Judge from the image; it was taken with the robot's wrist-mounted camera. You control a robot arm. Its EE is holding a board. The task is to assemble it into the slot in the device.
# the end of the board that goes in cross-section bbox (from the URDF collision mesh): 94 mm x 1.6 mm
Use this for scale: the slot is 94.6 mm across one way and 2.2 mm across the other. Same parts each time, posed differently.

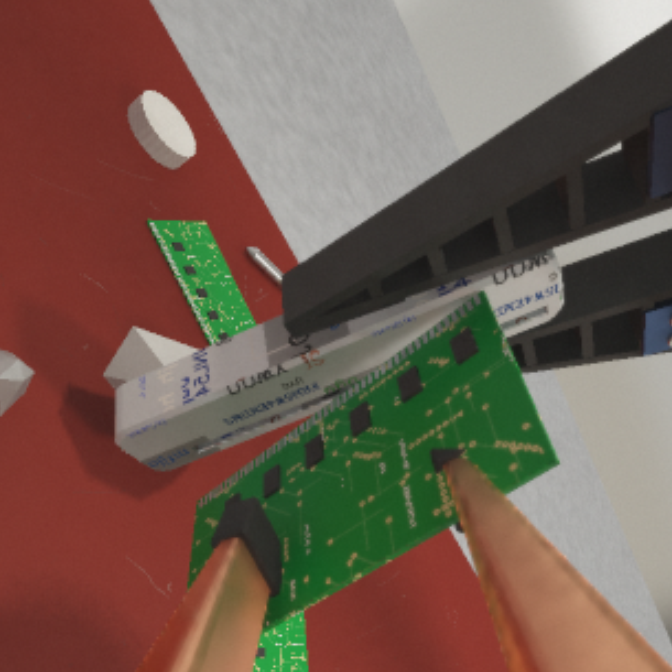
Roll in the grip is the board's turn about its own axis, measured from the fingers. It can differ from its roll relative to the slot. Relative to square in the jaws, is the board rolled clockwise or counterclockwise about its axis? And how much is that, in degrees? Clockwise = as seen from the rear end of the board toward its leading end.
Counterclockwise, 20°

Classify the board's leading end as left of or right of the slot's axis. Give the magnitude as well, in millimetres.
Left, 10 mm

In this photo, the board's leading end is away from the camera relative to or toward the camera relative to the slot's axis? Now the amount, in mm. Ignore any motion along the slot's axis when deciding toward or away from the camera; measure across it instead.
Away, 2 mm

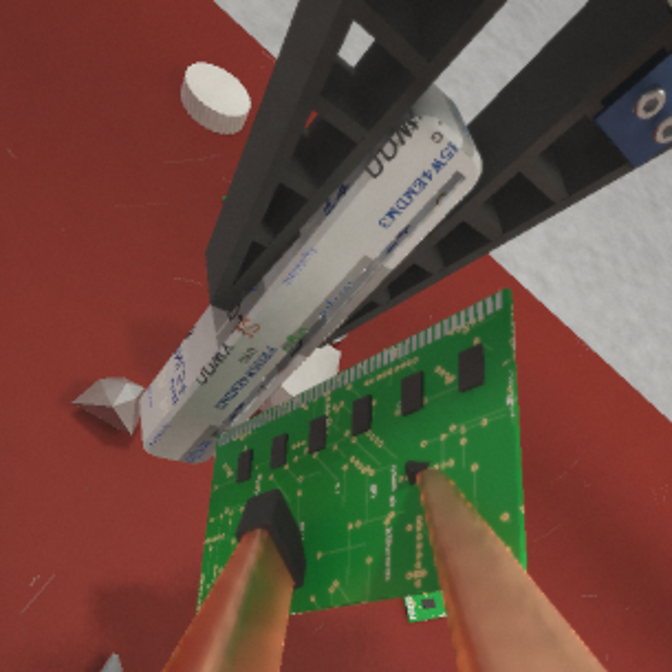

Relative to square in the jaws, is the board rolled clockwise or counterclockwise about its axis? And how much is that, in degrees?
Counterclockwise, 29°

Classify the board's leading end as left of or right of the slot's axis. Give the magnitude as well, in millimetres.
Right, 2 mm

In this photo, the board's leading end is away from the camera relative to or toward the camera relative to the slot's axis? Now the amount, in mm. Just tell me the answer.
Away, 2 mm

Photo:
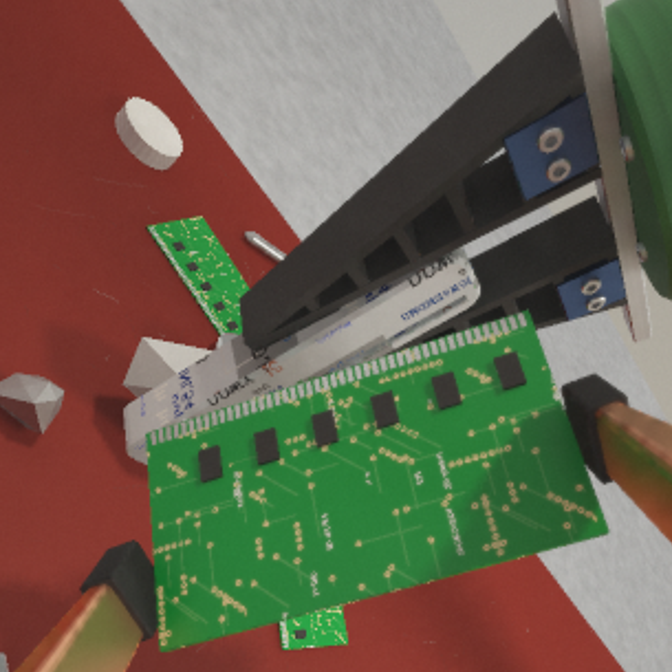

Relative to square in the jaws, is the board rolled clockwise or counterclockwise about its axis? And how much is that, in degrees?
0°

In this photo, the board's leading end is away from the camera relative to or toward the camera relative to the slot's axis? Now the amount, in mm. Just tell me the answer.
Toward, 29 mm
